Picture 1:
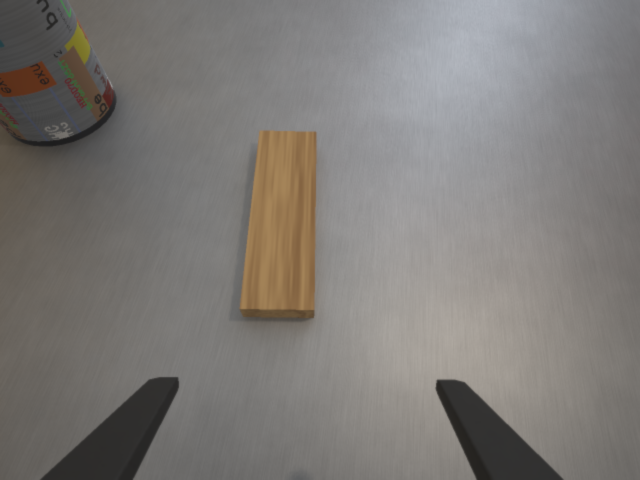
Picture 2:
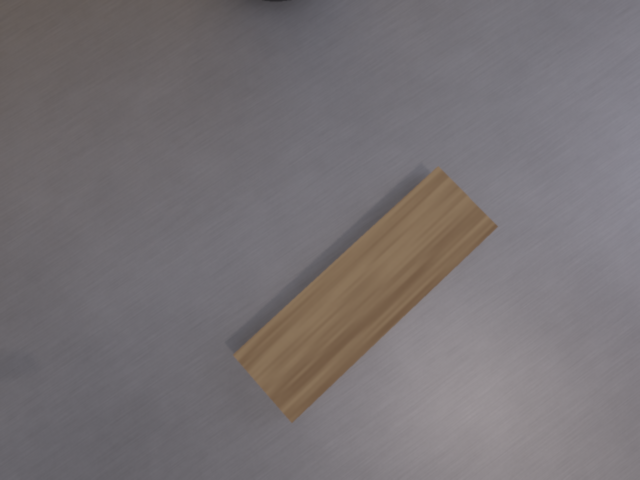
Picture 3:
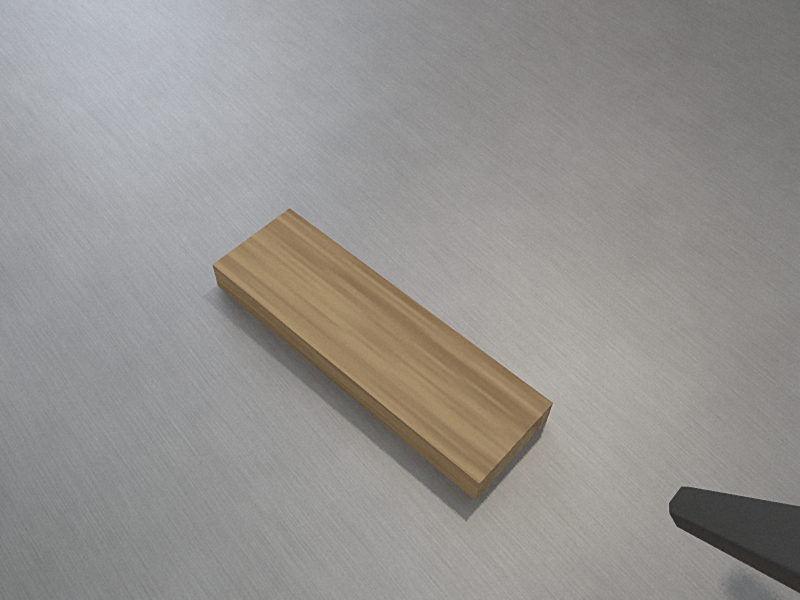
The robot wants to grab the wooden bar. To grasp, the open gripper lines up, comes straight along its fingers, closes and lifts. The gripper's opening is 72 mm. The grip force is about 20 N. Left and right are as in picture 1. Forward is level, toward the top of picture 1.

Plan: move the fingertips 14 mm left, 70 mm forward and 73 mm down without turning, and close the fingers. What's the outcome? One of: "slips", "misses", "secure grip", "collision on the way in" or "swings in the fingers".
secure grip
